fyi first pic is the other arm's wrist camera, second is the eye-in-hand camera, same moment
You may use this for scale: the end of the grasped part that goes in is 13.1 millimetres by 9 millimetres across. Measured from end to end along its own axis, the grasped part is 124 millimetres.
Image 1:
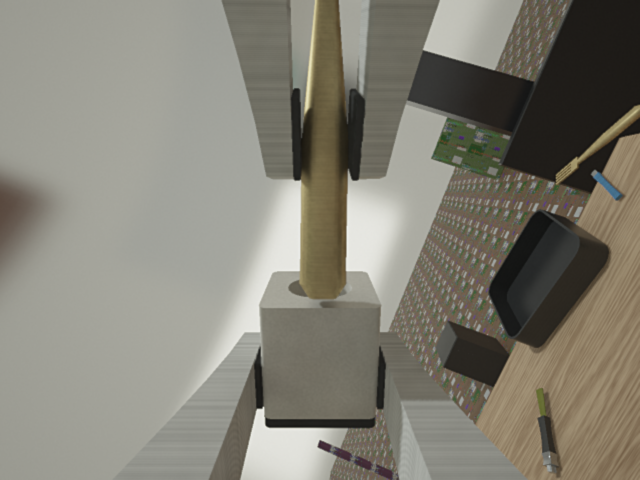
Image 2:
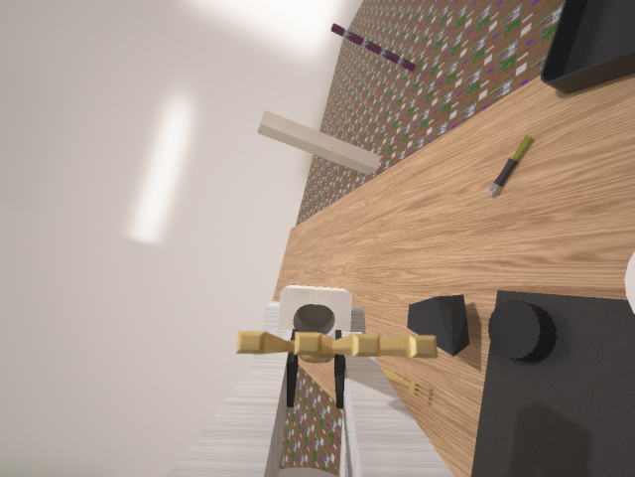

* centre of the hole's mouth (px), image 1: [320, 286]
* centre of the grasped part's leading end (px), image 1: [322, 297]
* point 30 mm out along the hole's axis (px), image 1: [320, 191]
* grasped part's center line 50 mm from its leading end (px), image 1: [325, 118]
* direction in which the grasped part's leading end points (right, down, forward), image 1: [-0.01, 1.00, 0.01]
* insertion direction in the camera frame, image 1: [0.00, 0.97, 0.24]
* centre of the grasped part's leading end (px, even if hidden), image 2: [314, 348]
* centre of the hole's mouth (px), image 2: [314, 321]
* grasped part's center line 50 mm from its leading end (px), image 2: [317, 348]
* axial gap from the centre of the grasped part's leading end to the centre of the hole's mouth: 1.6 mm
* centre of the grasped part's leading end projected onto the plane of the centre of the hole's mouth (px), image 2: [314, 348]
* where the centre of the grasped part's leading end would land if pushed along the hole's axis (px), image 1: [322, 303]
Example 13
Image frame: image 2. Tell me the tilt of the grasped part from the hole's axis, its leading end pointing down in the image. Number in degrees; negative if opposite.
13
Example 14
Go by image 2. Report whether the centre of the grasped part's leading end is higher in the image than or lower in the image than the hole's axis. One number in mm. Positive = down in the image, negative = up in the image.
12.0
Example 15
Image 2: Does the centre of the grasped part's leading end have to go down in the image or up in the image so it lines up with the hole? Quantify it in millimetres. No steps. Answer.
up, 12.0 mm
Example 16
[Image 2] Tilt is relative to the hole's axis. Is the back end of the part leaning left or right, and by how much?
Right, 2°
